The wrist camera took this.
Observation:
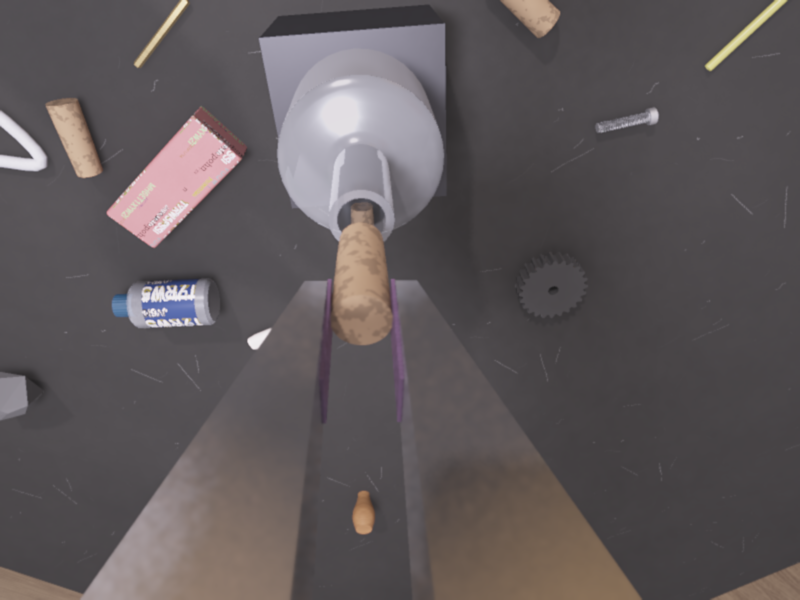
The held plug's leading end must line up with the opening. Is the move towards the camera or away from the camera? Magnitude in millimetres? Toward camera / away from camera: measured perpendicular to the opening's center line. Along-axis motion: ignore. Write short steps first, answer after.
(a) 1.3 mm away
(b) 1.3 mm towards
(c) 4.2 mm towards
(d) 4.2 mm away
Tip at (361, 242), opening at (361, 220)
Gap along the axis ≈ 6.4 mm
Pushed straight in, it lands at (361, 232)
Its miss has a component of 11.8 px away from the camera
Scale that way ≈ 2.84 px/mm
Offset = 11.8 / 2.84 = 4.2 mm
Answer: c
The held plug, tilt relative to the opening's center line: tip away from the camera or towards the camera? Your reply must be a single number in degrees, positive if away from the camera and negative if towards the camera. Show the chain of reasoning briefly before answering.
Tip at (361, 242)
30 mm back along its center line: (361, 298)
If it were straight, that would be at (361, 298)
The difference has a component of 0.0 px away from the camera
At about 3.13 px/mm, that's 0.0 / 3.13 = 0.0 mm
Its tail end leans asin(0.0 / 30) = 0° that way
Answer: 0
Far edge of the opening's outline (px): (361, 242)
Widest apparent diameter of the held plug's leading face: 44 px
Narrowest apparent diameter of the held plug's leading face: 38 px
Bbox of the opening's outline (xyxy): [336, 198, 385, 242]
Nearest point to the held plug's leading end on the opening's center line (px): (361, 230)
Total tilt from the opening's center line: 0 degrees
